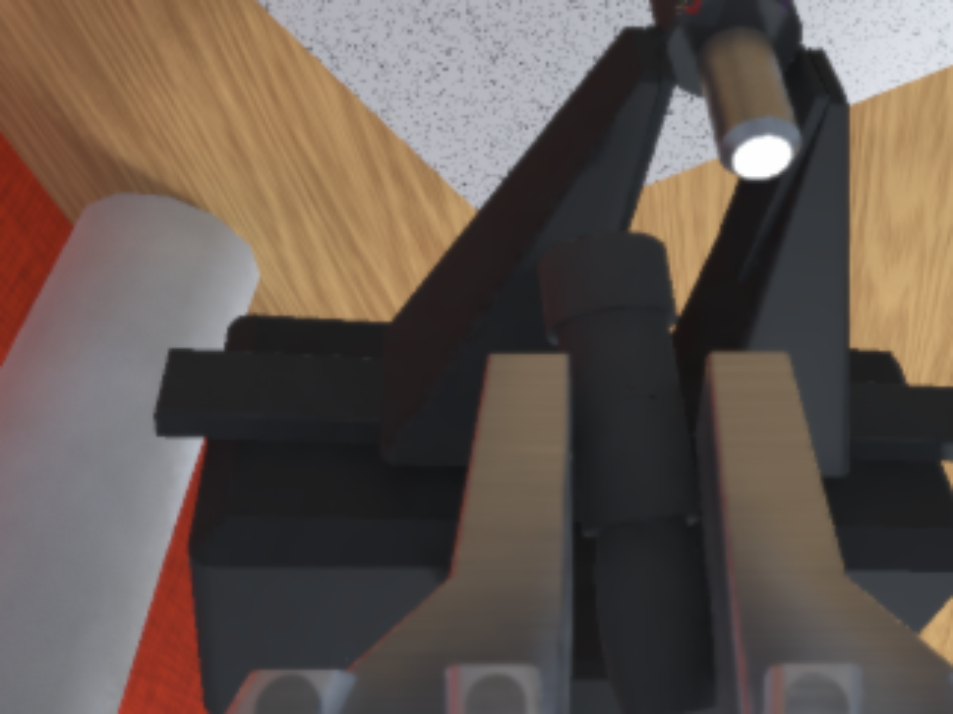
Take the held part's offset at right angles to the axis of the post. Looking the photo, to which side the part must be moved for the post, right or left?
Right
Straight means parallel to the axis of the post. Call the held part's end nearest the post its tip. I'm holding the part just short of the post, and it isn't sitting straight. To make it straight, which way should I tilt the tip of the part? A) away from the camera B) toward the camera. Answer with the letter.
A
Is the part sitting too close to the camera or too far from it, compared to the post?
Too far
